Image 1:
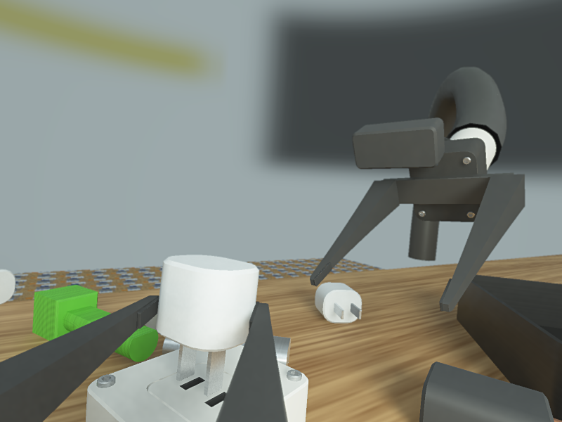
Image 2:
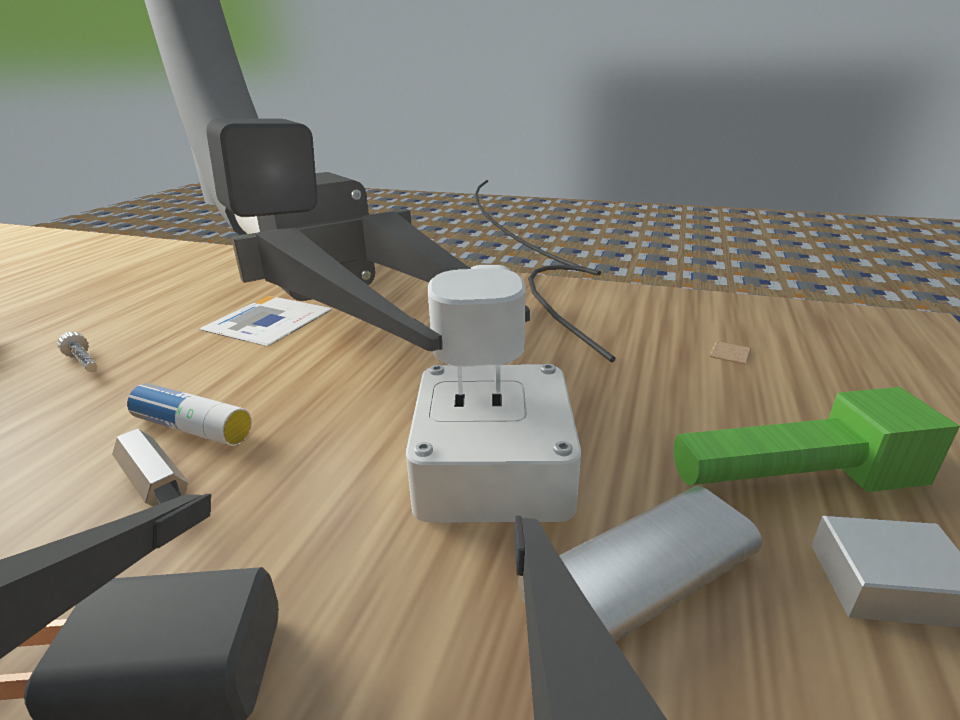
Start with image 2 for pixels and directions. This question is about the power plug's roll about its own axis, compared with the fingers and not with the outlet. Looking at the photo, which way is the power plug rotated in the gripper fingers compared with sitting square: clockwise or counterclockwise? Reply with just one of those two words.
clockwise
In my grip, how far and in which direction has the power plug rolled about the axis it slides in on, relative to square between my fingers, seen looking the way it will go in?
31.8° clockwise
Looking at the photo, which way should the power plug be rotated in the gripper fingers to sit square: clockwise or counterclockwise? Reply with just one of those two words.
counterclockwise
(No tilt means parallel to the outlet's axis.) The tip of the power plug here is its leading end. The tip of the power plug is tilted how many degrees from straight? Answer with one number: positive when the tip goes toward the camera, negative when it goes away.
-3.2°
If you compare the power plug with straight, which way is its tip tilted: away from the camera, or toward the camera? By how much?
Away from the camera, 3.2 degrees
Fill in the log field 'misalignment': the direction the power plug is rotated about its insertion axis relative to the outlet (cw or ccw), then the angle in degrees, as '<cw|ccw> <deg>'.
ccw 4.2
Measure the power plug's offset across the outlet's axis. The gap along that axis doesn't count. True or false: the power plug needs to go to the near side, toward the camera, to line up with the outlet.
True
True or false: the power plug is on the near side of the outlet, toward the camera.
False
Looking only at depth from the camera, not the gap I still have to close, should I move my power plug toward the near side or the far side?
Toward the near side.
